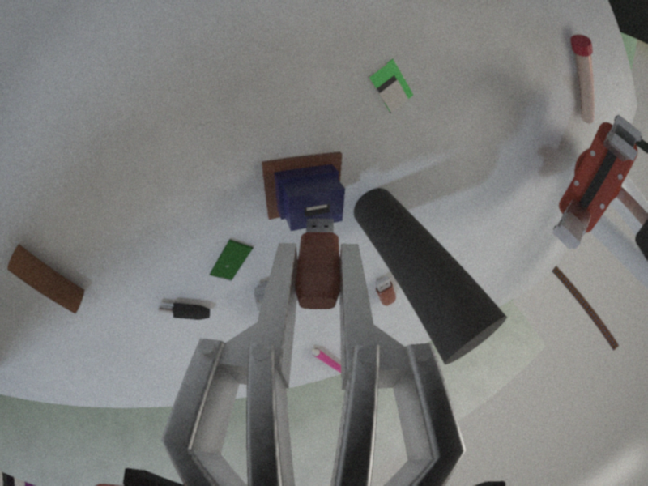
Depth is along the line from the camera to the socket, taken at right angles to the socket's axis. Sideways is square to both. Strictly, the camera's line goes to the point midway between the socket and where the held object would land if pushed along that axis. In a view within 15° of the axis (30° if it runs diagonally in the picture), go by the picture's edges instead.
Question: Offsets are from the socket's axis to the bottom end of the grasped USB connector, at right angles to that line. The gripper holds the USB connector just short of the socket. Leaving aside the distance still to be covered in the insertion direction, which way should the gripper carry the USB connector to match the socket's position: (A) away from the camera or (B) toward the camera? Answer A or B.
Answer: B
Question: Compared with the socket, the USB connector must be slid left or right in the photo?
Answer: Right
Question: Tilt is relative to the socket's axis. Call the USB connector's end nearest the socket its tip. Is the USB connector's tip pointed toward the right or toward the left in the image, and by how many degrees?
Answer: Toward the right, 19°
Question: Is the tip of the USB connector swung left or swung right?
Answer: It's swung right.
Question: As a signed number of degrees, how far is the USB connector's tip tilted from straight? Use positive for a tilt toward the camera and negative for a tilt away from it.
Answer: -8°
